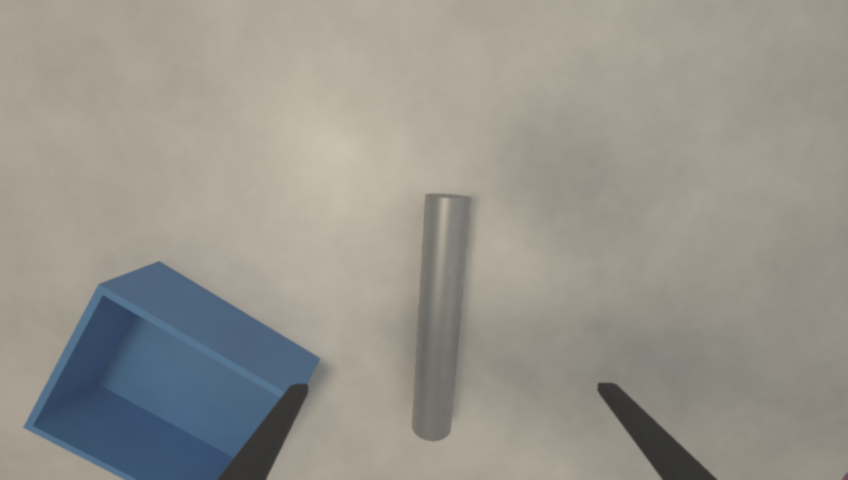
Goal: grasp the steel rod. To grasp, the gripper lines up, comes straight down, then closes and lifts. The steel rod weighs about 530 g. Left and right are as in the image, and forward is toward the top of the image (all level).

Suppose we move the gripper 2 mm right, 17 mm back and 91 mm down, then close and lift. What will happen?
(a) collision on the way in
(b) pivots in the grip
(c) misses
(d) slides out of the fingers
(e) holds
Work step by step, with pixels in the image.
Open fingertips: [360, 319] and [527, 319]
Their height above the table: 2 mm
Way in: clear.
The fingers overlap it by 22 mm from their tips.
Width at the pads: 24 mm
Once gripped, the pads press on it head-on.
Weight: about 530 g
Center of mass: [439, 319], 5 mm horizontally from the middle of where it's gripped
The pads can hold that.
Answer: e

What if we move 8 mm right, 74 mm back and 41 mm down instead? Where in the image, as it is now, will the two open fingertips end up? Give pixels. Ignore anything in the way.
[359, 467] and [559, 466]

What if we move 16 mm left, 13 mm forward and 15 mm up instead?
[235, 380] and [571, 378]

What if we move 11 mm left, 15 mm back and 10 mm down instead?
[292, 406] and [553, 405]

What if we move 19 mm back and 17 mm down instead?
[324, 403] and [572, 402]

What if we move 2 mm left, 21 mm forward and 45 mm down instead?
[331, 288] and [551, 286]

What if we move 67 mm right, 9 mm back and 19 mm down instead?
[487, 380] and [736, 378]
